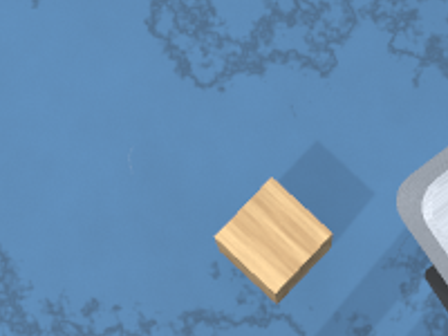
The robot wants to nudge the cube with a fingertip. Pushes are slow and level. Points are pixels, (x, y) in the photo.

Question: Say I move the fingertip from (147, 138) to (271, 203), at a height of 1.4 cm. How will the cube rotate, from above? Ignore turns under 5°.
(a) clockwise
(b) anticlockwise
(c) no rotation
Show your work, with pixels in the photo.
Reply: In the photo, it goes mostly right.
The center of mass is at (274, 242).
The push's line passes above the center of mass.
Pushing right, above the center of mass, turns it clockwise.
Answer: a
